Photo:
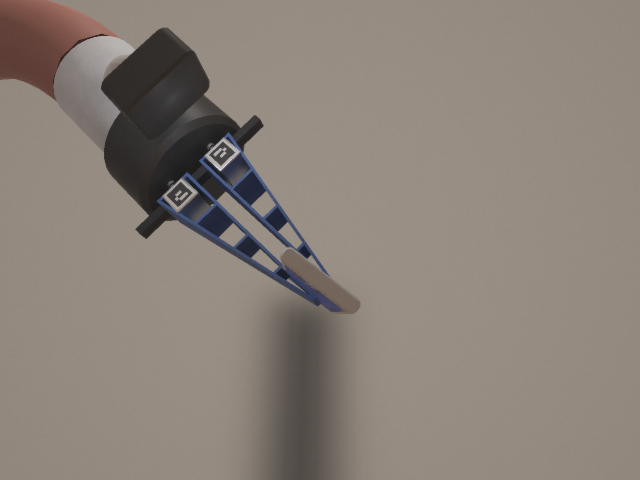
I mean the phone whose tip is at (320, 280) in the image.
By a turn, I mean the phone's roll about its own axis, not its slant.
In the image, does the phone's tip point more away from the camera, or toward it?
toward
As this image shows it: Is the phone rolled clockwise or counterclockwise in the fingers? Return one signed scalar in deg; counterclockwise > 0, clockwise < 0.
7
